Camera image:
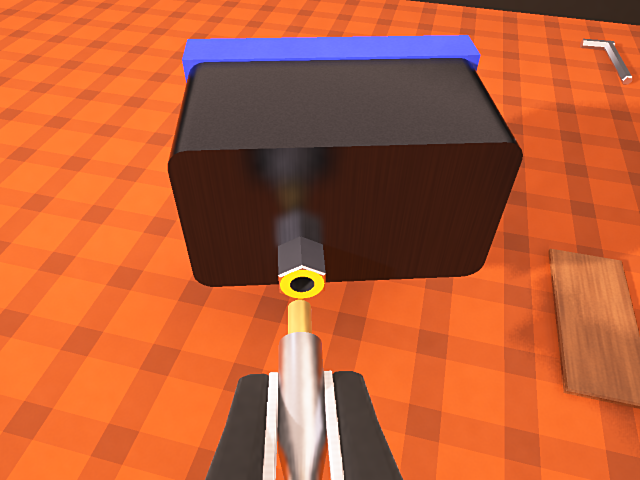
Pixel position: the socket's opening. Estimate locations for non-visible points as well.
(302, 284)
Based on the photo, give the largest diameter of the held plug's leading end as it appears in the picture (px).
16
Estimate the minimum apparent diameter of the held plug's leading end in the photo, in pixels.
10
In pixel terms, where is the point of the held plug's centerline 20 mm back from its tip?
(301, 380)
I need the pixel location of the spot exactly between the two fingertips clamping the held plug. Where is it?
(301, 380)
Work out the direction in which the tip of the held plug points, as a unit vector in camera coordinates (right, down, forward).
[-0.05, -0.72, 0.70]
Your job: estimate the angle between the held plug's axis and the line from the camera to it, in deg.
53
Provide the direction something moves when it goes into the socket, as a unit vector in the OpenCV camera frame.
[-0.07, -0.71, 0.70]
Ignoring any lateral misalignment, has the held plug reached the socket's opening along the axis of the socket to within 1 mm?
No
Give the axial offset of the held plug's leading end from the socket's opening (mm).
6.1
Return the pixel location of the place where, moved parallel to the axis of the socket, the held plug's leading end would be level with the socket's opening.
(298, 284)
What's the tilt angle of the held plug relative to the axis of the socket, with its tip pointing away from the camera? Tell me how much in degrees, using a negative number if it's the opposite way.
0
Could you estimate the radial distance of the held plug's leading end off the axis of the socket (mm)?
0.9
